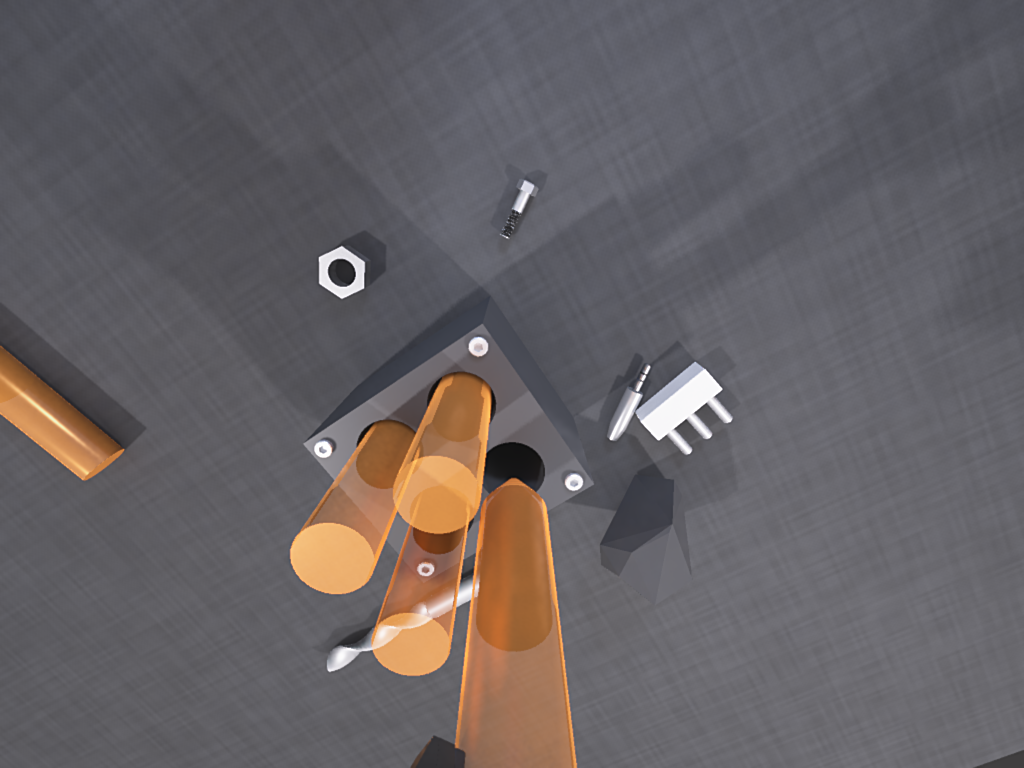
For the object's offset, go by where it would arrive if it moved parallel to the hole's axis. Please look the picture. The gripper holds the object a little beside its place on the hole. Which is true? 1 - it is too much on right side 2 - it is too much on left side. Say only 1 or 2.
1
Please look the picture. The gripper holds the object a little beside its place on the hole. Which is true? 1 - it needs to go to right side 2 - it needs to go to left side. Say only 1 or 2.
2
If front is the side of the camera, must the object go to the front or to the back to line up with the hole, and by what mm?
To the back, 1.1 mm.
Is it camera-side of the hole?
Yes.
